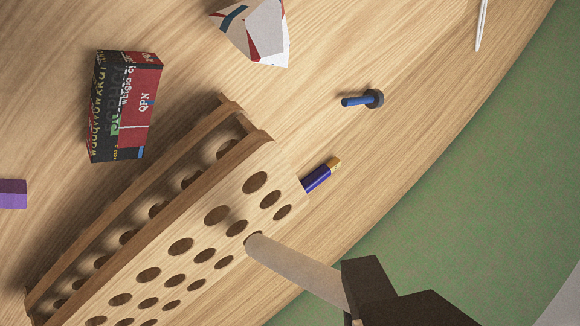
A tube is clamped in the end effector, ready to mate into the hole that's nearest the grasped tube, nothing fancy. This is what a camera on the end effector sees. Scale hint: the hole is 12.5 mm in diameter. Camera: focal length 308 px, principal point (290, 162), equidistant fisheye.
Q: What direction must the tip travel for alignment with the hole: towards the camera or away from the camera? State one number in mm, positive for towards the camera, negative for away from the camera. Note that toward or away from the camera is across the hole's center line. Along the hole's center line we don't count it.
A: -2.1

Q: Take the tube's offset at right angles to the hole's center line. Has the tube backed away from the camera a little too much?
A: No

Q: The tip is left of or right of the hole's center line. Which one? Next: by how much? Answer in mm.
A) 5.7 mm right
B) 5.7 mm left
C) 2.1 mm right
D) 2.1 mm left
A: C

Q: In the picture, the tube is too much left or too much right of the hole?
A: Too much right

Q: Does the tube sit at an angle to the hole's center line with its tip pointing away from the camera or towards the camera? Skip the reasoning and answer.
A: away

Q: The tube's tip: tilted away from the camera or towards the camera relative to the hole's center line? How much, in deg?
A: 30° away

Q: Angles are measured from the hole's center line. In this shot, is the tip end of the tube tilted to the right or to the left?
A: It's tilted to the left.

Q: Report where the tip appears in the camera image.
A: (254, 244)

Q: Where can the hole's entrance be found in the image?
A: (237, 229)

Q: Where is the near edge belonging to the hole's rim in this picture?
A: (233, 224)

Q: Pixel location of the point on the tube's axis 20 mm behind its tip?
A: (283, 260)

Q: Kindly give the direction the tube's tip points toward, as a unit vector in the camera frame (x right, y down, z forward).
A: [-0.66, -0.12, 0.74]

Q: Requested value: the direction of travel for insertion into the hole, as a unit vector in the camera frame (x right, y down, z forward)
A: [-0.61, -0.63, 0.49]

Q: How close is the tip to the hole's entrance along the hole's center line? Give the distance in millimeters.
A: 12.5 mm

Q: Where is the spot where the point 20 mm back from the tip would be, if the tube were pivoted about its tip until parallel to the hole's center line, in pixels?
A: (281, 278)

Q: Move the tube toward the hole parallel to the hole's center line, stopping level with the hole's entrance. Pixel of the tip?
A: (239, 224)
